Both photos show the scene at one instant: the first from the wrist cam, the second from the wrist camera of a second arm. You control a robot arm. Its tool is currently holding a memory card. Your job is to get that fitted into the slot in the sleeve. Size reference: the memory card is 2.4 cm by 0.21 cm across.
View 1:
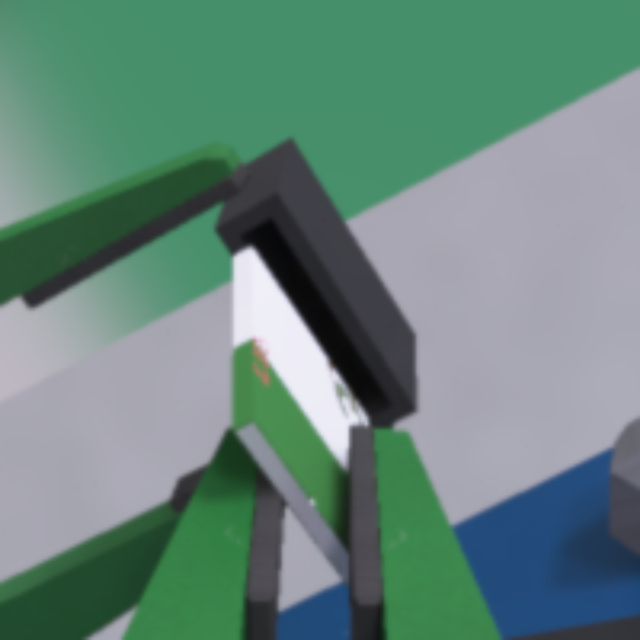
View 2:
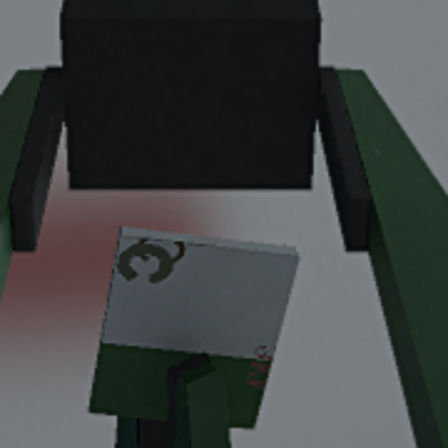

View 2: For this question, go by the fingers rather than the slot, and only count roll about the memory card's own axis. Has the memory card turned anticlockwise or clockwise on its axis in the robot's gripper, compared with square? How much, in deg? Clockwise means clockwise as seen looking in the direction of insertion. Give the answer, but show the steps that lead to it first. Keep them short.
Across its leading end, its midline runs from (119, 230) to (299, 251)
Square in the fingers, that would run from (132, 262) to (282, 221)
So it's rolled about 31° anticlockwise
=> Anticlockwise, 31°
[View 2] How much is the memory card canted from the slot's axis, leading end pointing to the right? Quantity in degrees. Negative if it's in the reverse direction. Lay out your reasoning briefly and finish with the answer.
Leading end at (210, 241)
20 mm back along its center line: (185, 354)
If it were straight, that would be at (209, 356)
The difference has a component of 23.9 px to the left
At about 7.19 px/mm, that's 23.9 / 7.19 = 3.3 mm
Its rear end leans asin(3.3 / 20) = 9° that way, so its leading end points to the right
=> 9
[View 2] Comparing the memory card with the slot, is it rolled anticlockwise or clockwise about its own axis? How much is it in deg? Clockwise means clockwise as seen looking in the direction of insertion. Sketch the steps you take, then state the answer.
Across its leading end, its midline runs from (119, 230) to (299, 251)
Matched to the slot, that would run from (120, 228) to (299, 253)
So it's rolled about 2° clockwise
=> Clockwise, 2°
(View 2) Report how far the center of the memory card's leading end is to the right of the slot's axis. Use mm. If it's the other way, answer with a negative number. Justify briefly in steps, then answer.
Leading end at (210, 241), slot at (190, 171)
Gap along the axis ≈ 11.2 mm
Pushed straight in, it lands at (211, 170)
Its miss has a component of 20.6 px to the right
Scale that way ≈ 7.87 px/mm
Offset = 20.6 / 7.87 = 2.6 mm
=> 2.6
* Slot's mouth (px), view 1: (318, 322)
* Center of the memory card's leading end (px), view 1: (302, 339)
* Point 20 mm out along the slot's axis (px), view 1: (308, 395)
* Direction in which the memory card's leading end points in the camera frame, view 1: [-0.04, -0.51, 0.86]
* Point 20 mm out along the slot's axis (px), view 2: (190, 295)
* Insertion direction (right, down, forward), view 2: [0.00, -0.89, -0.45]
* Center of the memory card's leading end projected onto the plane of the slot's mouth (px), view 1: (308, 301)
